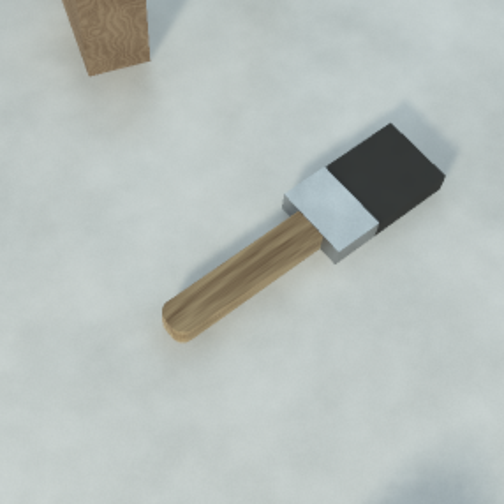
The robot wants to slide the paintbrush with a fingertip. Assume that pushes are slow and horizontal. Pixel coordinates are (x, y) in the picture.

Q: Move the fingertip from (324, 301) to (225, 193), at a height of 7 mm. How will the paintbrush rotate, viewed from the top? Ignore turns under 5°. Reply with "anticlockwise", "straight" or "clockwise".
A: clockwise
